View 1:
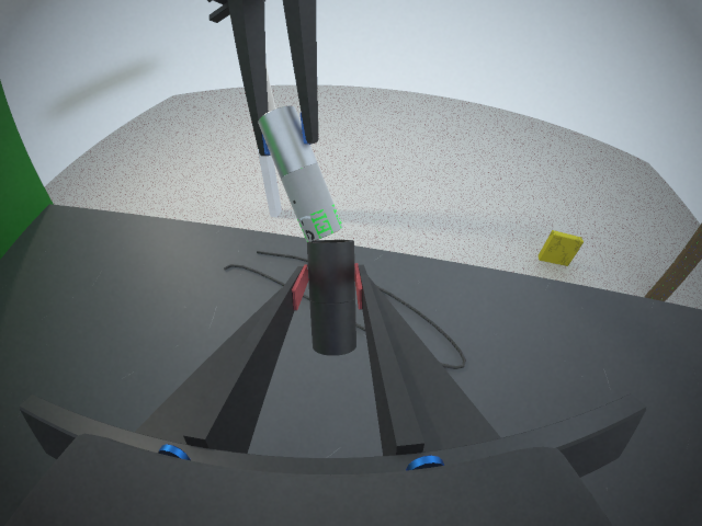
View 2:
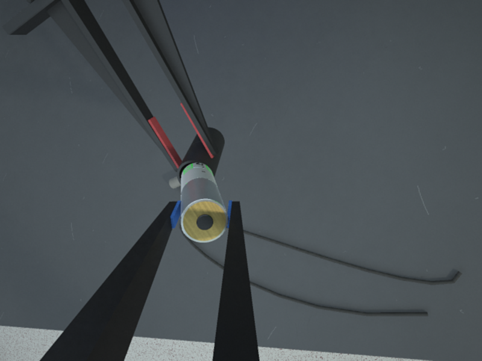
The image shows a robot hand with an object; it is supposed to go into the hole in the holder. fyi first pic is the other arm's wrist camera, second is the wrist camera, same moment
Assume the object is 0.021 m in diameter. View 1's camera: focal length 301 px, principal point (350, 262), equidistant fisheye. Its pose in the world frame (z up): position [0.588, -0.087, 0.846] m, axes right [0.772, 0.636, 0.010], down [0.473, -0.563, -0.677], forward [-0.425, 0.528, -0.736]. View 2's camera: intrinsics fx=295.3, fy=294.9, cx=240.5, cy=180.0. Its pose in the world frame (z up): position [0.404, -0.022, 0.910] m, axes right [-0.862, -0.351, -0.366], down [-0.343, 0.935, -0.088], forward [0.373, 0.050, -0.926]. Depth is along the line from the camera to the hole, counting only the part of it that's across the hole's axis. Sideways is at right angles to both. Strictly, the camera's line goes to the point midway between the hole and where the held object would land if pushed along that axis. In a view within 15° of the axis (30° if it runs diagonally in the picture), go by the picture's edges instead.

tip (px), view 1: (325, 234)
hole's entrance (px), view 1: (330, 241)
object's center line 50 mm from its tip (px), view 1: (289, 147)
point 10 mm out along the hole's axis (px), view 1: (330, 222)
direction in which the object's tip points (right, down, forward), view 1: [0.36, 0.90, 0.23]
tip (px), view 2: (197, 177)
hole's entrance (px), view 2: (195, 176)
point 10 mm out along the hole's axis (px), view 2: (191, 184)
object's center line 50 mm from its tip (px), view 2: (201, 205)
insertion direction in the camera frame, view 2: [0.08, -0.52, 0.85]
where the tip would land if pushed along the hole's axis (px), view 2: (198, 175)
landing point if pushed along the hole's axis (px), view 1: (325, 241)

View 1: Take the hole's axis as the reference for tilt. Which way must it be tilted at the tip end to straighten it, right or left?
left

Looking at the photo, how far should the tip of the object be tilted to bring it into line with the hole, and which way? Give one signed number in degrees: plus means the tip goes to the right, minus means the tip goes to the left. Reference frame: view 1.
-21°

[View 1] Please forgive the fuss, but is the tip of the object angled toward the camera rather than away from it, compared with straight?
No
